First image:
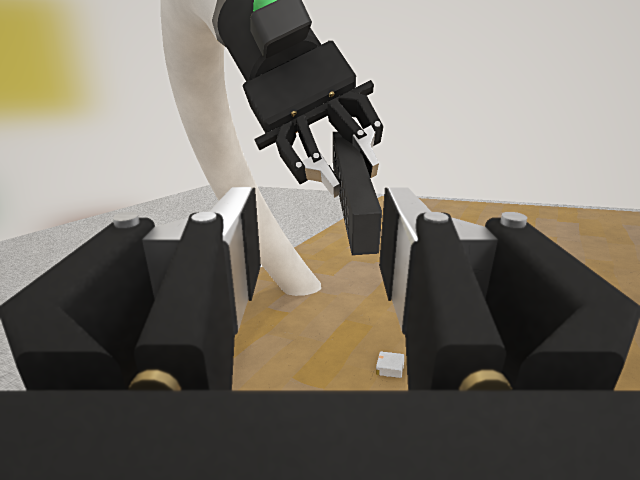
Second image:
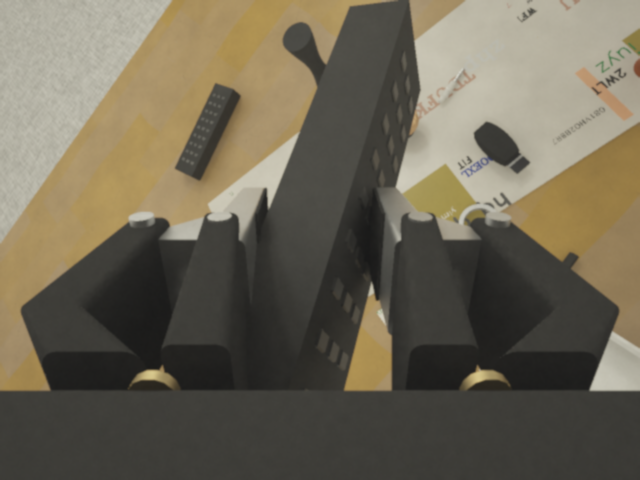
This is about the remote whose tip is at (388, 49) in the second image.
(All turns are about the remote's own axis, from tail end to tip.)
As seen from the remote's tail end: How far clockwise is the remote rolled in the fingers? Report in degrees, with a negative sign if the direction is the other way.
-18
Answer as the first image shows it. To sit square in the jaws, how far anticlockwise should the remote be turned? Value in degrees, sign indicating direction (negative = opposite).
18
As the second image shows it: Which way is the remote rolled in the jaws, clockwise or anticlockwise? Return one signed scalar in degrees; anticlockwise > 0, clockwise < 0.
18
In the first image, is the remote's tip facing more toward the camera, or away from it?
toward
